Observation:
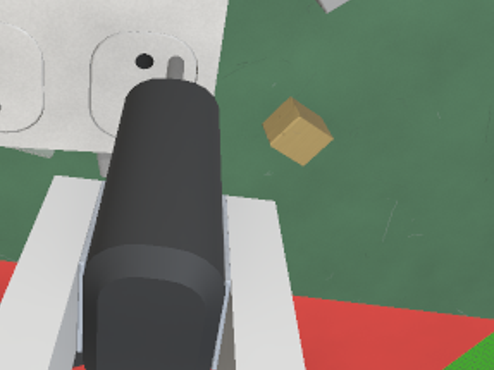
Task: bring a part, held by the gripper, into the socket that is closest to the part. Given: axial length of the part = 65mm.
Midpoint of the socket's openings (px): (142, 89)
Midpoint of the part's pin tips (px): (173, 90)
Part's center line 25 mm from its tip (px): (166, 158)
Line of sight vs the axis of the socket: 36°
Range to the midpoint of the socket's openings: 14.5 cm
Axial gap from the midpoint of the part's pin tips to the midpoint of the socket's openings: 5.6 mm
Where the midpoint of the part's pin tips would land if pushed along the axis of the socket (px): (173, 78)
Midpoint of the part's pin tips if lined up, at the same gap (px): (141, 101)
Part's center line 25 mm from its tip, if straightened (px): (175, 156)

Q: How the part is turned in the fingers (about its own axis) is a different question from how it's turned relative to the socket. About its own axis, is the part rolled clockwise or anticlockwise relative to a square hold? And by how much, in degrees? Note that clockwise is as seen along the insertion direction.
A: 0°

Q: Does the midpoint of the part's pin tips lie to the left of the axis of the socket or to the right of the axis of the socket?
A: Right

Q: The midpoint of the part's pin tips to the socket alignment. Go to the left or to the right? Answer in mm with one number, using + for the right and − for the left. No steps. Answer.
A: -8.7

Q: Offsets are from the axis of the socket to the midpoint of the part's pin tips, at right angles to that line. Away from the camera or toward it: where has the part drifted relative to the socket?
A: Toward it

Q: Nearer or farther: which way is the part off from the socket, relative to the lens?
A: Nearer

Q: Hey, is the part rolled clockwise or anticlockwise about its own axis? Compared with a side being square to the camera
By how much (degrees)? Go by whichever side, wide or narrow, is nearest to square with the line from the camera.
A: 0°

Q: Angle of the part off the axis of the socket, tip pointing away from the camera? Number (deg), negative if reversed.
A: -1

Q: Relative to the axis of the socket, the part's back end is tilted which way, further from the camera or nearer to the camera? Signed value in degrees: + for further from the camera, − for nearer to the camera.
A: 1

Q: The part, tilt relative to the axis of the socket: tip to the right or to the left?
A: Right
